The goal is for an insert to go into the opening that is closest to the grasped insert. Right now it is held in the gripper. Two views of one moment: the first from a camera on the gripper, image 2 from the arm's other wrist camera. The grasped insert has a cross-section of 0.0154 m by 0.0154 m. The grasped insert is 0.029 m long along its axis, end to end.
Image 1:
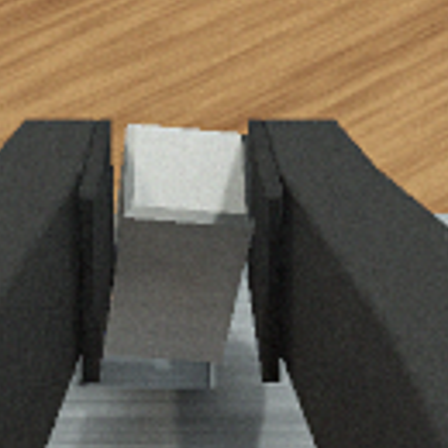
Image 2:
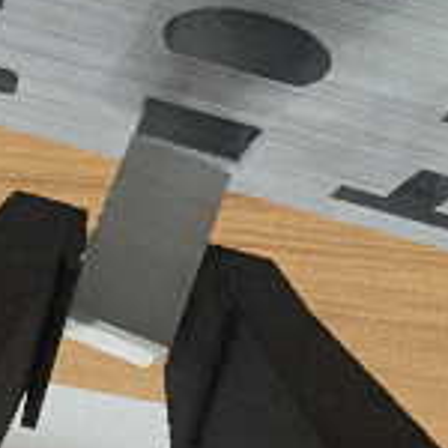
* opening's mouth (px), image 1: (146, 328)
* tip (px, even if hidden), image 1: (161, 315)
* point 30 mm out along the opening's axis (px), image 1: (142, 180)
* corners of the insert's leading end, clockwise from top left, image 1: (114, 272), (209, 279), (211, 360), (110, 353)
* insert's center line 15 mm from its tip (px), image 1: (175, 242)
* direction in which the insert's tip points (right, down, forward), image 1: [-0.12, 0.78, 0.61]
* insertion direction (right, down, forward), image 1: [0.00, 0.79, 0.62]
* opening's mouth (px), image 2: (195, 134)
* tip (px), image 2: (175, 165)
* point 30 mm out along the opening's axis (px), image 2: (152, 322)
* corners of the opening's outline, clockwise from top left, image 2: (150, 99), (264, 131), (236, 166), (133, 137)
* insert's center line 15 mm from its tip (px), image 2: (140, 255)
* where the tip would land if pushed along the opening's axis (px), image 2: (184, 124)
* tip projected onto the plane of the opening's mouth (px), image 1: (162, 345)
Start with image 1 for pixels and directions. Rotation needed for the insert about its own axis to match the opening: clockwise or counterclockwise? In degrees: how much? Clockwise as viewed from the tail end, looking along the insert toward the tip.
0 deg
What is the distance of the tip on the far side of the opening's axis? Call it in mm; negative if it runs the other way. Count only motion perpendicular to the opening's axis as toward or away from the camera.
-2.9
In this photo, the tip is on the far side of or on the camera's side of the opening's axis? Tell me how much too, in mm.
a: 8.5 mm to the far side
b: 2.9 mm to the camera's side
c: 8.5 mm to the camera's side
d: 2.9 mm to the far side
b
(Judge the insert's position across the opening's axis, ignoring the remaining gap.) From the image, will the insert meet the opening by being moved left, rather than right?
Yes
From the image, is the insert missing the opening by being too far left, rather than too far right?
No
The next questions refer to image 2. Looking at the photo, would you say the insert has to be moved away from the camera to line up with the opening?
Yes
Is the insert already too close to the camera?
Yes
